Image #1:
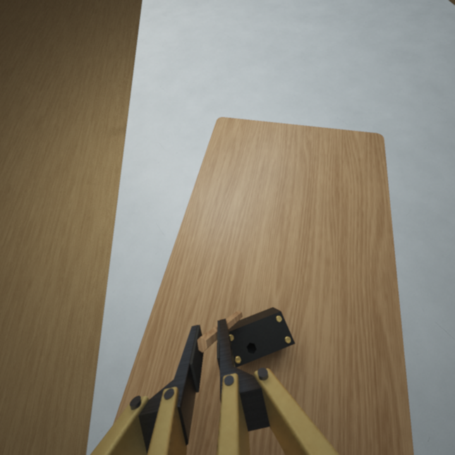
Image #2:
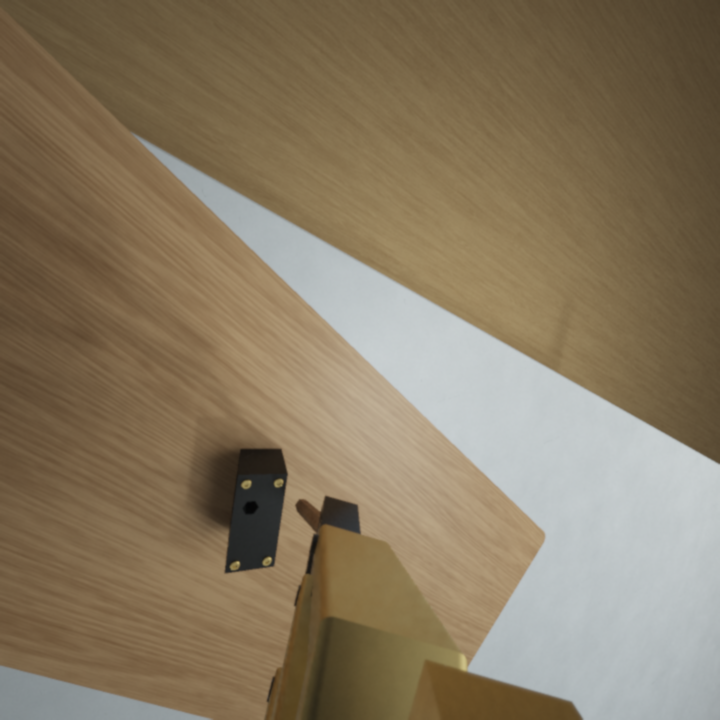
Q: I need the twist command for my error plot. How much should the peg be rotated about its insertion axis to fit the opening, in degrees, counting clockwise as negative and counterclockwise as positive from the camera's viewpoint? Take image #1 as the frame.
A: 7.6°
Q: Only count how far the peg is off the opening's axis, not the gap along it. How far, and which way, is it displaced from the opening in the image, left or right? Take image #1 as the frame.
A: 11.5 mm left
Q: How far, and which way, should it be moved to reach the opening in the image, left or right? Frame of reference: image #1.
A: 11.5 mm right
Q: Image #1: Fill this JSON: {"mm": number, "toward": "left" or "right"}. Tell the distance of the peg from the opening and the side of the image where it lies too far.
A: {"mm": 11.5, "toward": "left"}
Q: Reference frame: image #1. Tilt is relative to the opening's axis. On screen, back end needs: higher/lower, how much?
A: Higher, 5.4°
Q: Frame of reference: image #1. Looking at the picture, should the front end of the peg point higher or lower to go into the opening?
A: lower
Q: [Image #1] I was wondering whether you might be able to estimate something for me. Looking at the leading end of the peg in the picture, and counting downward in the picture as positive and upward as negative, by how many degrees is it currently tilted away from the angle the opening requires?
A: -5.4°
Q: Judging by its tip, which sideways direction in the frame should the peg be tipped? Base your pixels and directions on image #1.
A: Left
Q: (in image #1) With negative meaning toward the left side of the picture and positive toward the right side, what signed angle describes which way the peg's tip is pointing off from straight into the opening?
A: +20.3°
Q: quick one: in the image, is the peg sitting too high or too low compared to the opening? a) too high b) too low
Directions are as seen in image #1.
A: a
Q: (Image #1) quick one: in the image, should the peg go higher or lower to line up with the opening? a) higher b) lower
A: b
